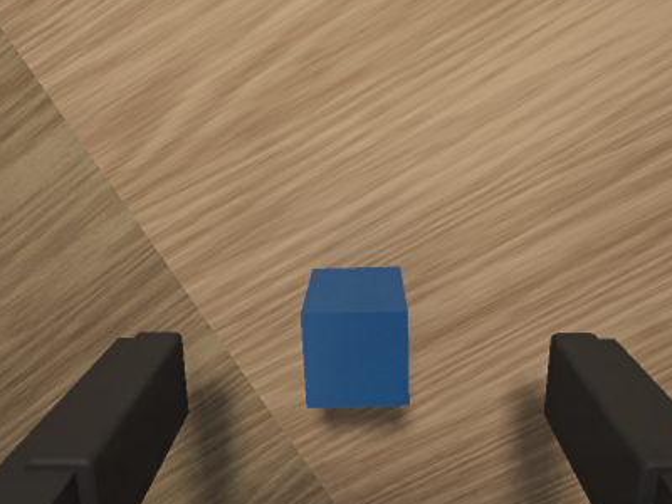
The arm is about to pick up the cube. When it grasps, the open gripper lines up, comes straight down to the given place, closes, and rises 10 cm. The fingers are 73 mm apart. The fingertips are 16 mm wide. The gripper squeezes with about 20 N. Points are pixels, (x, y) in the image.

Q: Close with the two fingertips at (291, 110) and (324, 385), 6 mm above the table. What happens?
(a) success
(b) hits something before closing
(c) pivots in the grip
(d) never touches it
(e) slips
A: a
